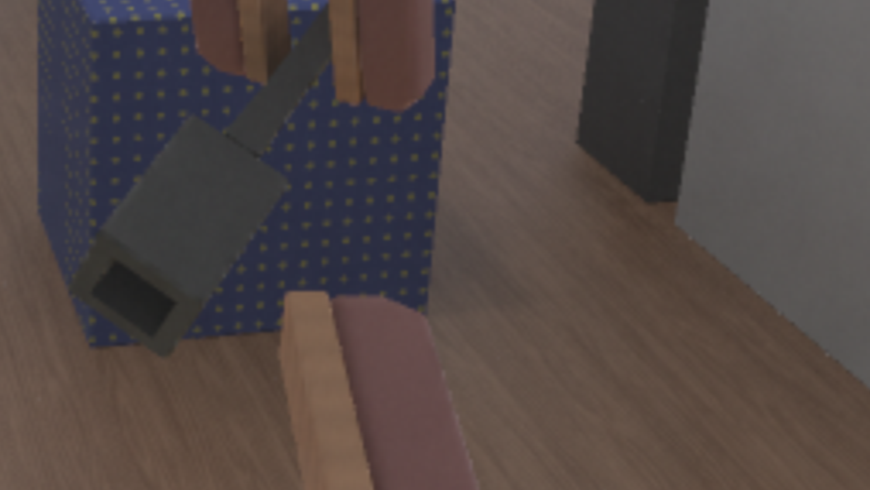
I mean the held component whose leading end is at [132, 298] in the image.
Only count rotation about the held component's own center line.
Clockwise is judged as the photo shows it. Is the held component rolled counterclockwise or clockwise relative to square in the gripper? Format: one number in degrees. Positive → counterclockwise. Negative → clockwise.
-30

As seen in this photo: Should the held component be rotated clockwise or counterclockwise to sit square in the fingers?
counterclockwise
